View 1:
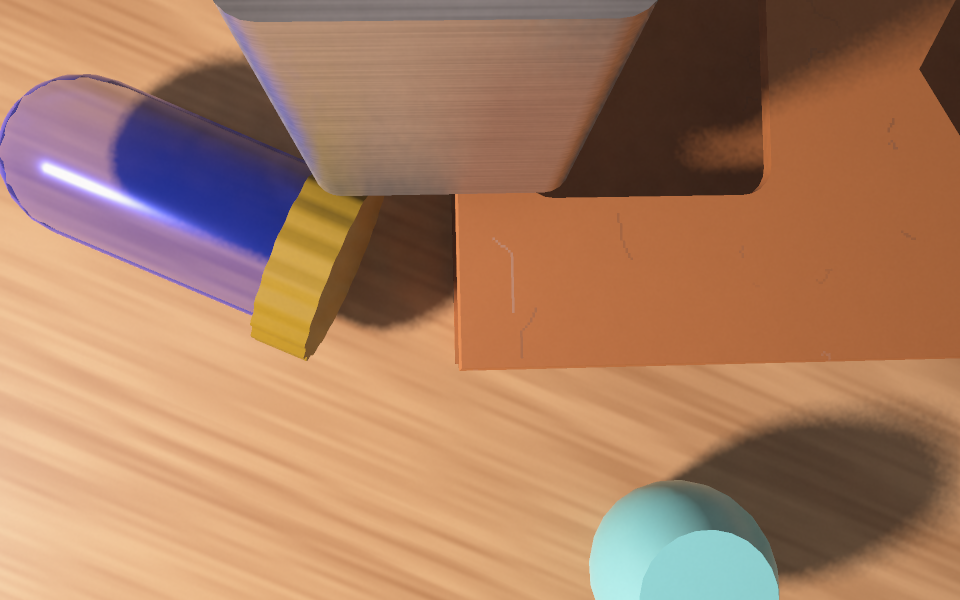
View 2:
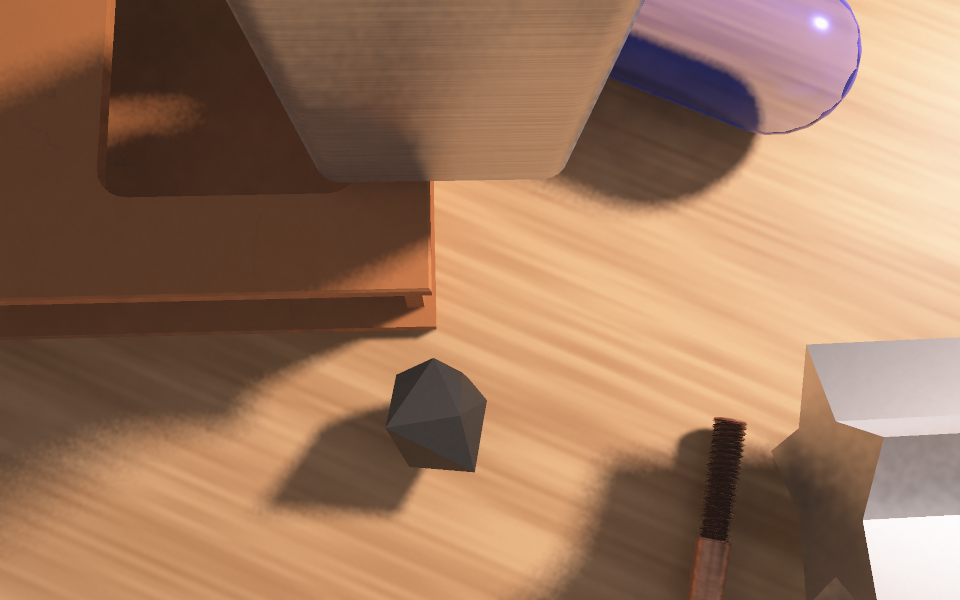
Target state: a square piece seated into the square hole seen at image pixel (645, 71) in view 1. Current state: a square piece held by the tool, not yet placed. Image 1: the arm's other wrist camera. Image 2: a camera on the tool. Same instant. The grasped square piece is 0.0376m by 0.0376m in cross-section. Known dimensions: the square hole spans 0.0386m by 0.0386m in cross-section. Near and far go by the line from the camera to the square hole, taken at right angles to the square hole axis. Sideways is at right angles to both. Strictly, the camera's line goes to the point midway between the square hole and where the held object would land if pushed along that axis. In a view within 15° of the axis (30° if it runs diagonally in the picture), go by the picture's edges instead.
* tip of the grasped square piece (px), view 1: (440, 70)
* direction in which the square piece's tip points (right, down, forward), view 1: [-0.04, 0.12, 0.99]
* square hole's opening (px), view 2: (231, 73)
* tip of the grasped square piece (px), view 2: (439, 57)
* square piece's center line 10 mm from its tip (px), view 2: (439, 29)
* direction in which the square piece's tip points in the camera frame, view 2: [-0.04, 0.12, 0.99]
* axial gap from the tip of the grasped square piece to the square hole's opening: 3 mm
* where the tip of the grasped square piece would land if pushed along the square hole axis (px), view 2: (440, 67)
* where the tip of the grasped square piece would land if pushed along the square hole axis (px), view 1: (439, 76)

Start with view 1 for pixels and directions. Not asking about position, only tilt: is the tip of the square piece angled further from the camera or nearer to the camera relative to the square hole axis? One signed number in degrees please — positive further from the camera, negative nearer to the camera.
-4

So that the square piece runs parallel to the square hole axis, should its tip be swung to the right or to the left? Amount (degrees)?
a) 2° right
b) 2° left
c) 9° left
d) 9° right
b

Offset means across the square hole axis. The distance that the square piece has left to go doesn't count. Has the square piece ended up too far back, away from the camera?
No

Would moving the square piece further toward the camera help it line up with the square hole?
No

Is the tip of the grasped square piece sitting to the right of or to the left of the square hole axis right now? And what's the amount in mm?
29 mm left
